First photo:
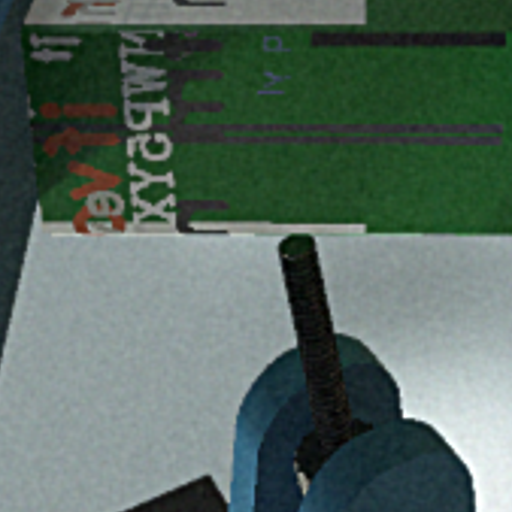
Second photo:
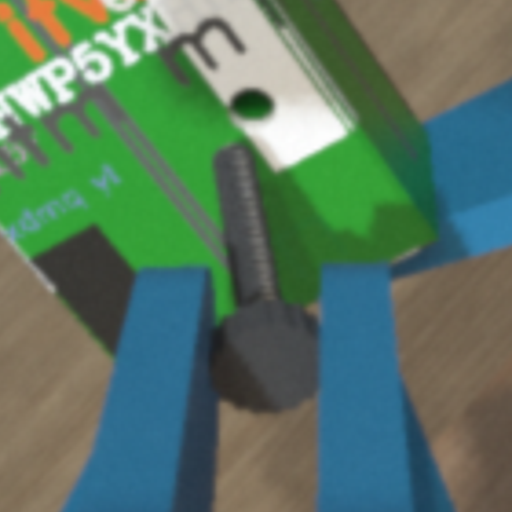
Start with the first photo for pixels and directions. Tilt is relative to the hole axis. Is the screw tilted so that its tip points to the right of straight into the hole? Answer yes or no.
no
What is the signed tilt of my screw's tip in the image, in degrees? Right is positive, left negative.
-9.1°
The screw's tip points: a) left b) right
a
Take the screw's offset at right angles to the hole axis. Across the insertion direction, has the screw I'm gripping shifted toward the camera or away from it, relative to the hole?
It has shifted away from the camera.
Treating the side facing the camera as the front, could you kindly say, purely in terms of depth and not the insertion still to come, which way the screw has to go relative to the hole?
Toward the front
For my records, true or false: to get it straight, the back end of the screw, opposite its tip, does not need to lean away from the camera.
False
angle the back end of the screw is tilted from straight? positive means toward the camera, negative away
+5.0°
